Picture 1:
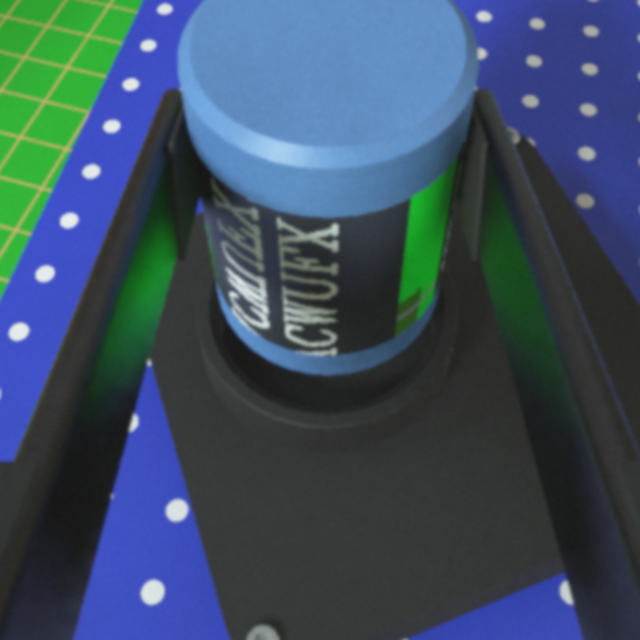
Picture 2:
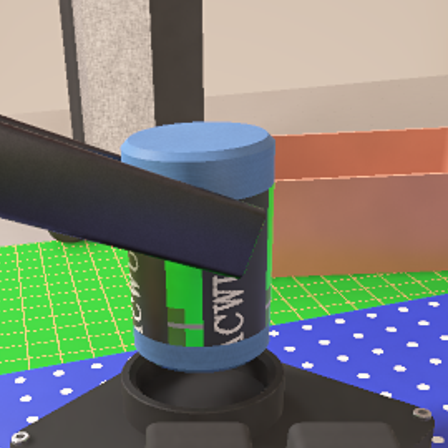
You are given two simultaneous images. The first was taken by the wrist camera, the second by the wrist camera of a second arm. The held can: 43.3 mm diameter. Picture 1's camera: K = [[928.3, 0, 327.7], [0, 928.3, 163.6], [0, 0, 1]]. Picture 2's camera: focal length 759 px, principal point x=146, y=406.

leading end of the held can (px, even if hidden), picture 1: x=328, y=277
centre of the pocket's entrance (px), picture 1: x=327, y=301
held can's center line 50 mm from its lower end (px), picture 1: x=328, y=108
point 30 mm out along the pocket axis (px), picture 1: x=327, y=218
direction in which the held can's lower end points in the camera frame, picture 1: [0.00, 0.62, 0.79]
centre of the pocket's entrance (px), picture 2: x=202, y=369
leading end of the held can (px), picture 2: x=201, y=343
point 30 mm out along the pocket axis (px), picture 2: x=200, y=284
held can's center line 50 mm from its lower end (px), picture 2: x=198, y=188
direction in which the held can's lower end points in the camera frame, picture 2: [0.06, 0.86, 0.51]
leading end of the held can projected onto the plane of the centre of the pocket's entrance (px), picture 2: x=202, y=370
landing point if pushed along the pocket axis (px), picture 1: x=328, y=302
